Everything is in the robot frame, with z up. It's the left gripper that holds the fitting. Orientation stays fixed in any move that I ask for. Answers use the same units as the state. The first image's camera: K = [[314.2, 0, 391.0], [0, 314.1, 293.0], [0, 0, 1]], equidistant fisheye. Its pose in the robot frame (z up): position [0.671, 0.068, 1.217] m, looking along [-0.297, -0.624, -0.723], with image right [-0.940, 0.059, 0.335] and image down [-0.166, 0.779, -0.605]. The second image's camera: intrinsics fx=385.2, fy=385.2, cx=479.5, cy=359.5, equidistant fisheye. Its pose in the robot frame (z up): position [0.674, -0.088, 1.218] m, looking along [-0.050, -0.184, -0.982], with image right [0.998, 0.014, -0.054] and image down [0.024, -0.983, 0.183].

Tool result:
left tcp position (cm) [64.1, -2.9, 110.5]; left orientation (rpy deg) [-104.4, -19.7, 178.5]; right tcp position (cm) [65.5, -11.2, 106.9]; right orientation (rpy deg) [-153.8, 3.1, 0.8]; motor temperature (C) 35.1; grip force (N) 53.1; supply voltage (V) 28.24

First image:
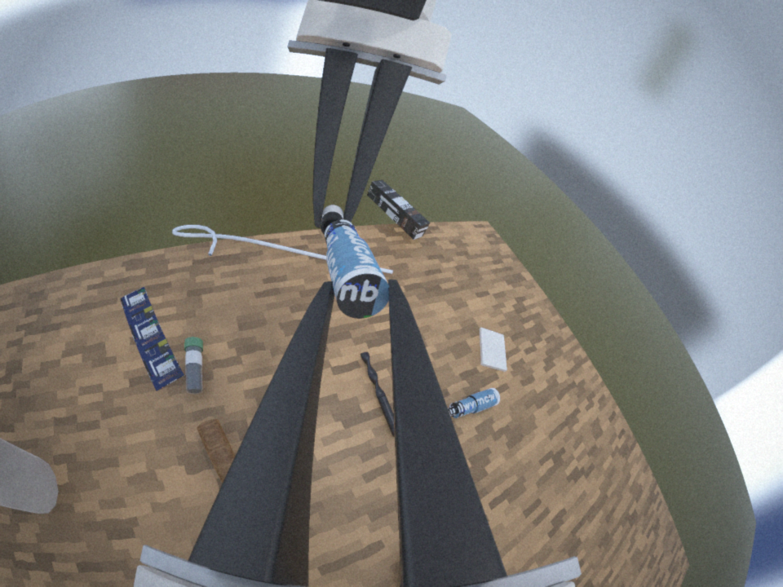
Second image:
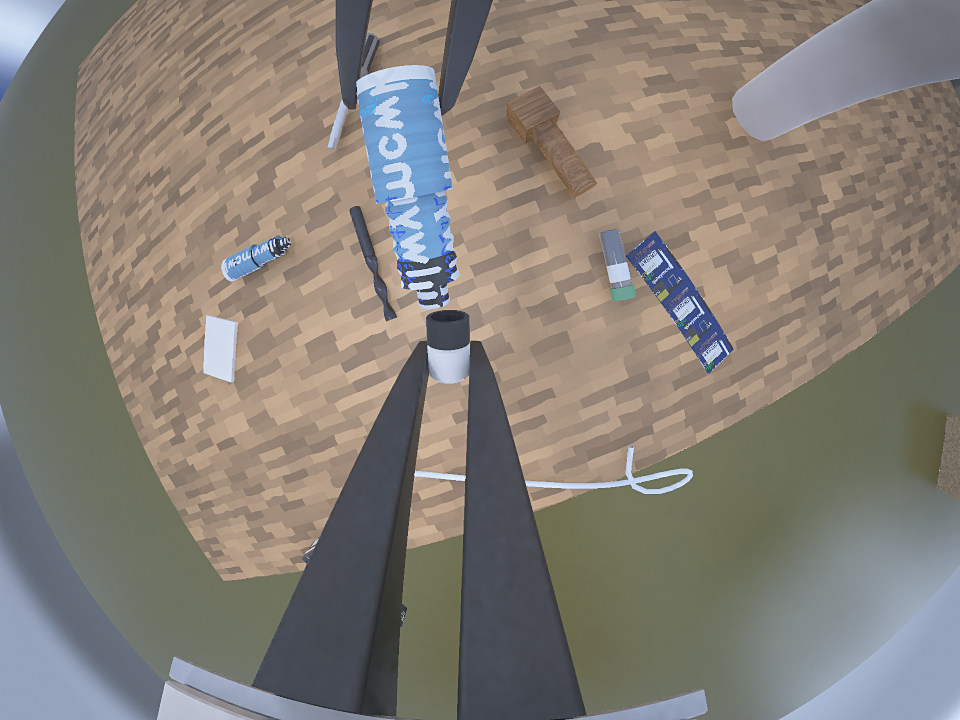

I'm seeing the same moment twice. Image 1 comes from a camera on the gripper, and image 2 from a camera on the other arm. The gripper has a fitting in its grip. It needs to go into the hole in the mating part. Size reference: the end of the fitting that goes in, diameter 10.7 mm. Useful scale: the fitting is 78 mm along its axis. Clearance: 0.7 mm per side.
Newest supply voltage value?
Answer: 28.24 V
